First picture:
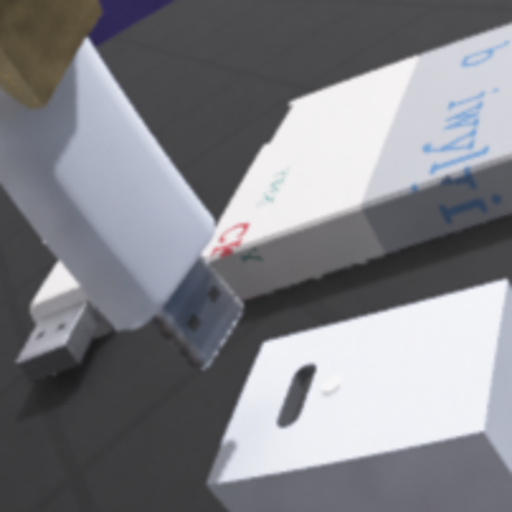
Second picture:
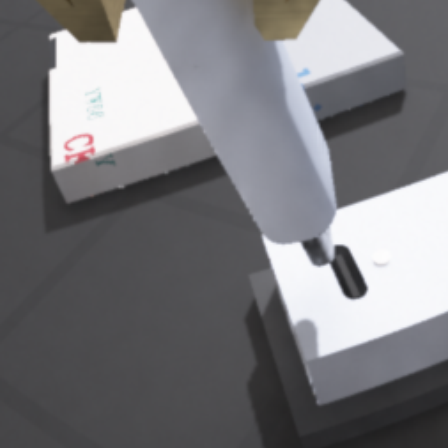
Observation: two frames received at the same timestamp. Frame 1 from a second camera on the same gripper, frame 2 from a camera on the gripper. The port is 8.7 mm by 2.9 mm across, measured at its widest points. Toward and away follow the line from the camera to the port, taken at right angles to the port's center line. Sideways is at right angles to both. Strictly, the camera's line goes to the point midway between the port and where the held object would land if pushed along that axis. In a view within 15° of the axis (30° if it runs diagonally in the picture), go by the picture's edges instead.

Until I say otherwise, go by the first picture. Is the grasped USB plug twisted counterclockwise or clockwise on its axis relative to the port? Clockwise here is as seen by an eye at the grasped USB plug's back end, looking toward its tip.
Clockwise
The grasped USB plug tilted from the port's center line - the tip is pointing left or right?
Right
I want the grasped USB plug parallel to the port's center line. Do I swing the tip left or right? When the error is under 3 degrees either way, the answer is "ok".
Left
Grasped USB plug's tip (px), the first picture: (221, 338)
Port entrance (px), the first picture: (296, 394)
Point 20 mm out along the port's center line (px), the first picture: (182, 214)
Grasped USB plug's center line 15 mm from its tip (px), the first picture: (111, 204)
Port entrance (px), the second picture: (346, 270)
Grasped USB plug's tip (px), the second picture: (320, 235)
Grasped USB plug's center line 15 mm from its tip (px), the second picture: (268, 129)
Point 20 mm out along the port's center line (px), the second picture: (324, 133)
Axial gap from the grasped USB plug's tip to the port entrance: 8.8 mm
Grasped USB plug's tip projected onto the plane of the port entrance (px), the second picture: (330, 288)
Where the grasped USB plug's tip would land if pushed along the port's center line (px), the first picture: (272, 411)
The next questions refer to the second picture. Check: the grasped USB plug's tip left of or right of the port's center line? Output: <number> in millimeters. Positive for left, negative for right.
+2.1
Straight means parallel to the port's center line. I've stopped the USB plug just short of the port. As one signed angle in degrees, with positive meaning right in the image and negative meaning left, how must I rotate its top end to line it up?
10°
